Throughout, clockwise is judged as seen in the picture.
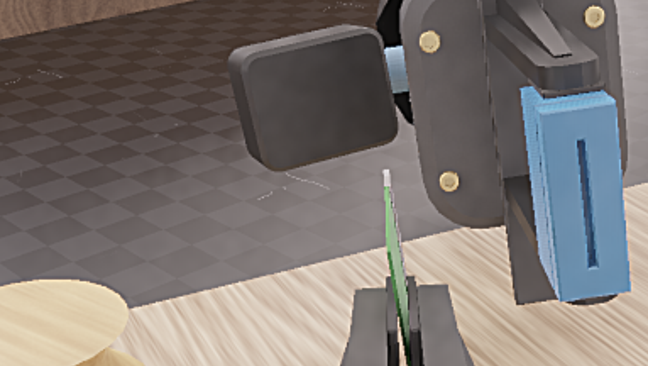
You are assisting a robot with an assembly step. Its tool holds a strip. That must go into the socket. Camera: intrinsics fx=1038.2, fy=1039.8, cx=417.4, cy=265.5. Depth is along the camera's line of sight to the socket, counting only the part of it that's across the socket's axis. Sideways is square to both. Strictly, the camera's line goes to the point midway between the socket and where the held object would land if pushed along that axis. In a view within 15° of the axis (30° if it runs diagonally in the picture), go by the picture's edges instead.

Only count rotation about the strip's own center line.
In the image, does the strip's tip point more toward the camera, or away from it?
away
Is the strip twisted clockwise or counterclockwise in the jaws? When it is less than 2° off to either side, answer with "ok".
counterclockwise
